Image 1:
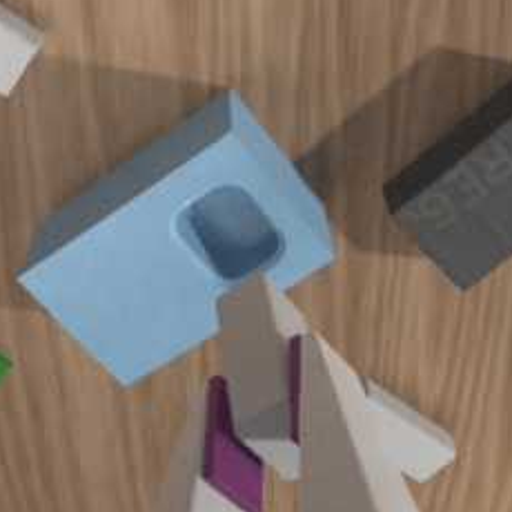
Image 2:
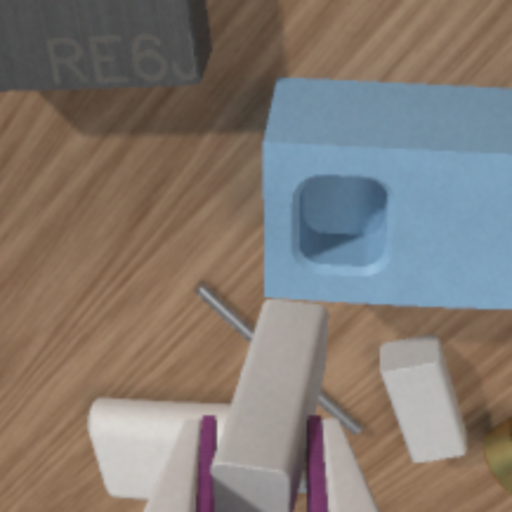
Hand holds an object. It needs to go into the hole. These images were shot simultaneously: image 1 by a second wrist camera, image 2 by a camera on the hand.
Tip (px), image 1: (260, 310)
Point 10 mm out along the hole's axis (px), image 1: (227, 259)
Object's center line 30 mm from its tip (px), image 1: (282, 408)
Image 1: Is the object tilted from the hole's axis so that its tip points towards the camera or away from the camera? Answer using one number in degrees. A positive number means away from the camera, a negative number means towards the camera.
1.2
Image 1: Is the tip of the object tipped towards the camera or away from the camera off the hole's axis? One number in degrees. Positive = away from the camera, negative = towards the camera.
1.2
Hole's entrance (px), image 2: (342, 227)
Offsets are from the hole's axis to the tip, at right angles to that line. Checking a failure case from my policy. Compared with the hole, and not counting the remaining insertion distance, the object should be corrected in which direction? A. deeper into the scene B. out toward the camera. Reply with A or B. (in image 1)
A
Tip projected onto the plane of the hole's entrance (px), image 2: (309, 221)
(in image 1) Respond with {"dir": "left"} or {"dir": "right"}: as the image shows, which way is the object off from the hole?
{"dir": "right"}
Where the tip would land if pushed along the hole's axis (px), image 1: (254, 224)
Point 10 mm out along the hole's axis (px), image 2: (340, 257)
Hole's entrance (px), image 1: (227, 237)
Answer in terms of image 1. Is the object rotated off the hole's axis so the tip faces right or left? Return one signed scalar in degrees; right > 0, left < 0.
-4.8
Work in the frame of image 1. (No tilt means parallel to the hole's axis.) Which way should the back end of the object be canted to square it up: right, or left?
It should be canted left.
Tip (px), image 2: (295, 335)
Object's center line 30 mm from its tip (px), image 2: (261, 461)
